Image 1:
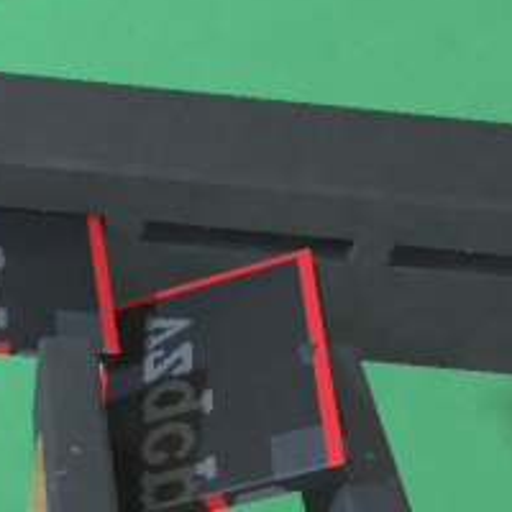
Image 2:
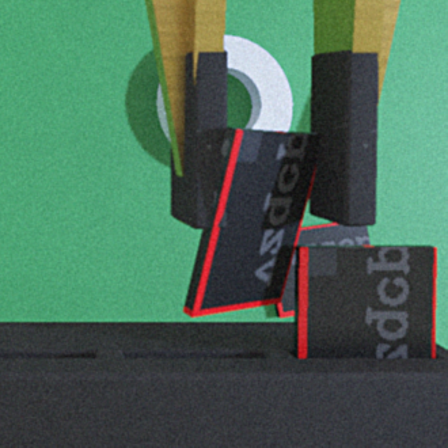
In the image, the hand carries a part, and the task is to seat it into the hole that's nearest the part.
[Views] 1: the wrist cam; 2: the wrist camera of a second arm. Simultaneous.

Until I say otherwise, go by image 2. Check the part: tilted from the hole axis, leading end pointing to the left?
yes
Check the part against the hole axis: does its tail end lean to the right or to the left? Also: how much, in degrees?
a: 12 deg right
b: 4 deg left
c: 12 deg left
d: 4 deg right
a
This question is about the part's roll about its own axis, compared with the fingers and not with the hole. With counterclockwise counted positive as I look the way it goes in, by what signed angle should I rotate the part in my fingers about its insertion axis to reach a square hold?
-28°
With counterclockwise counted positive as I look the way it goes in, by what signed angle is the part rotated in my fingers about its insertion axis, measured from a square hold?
28°
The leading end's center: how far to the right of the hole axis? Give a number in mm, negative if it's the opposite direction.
6.6
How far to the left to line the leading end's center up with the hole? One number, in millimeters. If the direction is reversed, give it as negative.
6.6
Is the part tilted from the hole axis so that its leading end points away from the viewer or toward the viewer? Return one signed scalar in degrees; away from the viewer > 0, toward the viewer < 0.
5
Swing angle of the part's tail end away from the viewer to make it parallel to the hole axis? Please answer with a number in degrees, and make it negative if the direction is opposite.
5
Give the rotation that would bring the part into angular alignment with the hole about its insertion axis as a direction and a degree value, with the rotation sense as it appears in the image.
clockwise 34 deg
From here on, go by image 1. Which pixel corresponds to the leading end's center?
(209, 285)
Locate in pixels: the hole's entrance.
(247, 243)
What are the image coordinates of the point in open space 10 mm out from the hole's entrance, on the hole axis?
(265, 307)
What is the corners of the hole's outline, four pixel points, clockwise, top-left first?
(145, 222), (356, 242), (348, 263), (139, 243)
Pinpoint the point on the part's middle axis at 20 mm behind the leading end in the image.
(214, 409)
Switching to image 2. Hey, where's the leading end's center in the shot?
(233, 307)
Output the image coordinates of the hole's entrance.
(194, 353)
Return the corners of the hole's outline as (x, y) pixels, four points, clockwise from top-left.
(121, 350), (262, 350), (269, 357), (124, 357)
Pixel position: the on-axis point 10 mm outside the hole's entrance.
(195, 297)
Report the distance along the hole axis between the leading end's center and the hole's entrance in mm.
8.6 mm
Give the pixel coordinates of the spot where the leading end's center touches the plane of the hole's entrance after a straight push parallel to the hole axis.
(233, 356)
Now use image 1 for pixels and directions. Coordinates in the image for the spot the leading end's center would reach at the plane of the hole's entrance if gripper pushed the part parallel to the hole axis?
(196, 230)
